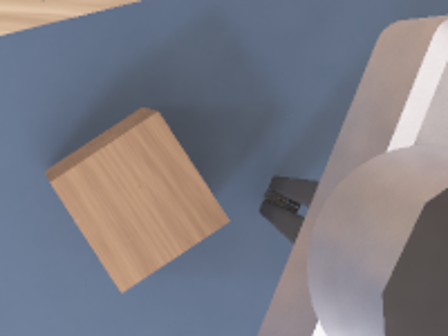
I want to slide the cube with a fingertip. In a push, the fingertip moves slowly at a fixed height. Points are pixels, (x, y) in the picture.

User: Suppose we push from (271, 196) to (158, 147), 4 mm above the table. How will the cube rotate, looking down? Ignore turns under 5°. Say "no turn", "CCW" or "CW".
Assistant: CCW

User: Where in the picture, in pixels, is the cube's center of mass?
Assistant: (132, 195)

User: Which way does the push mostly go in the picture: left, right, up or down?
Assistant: left
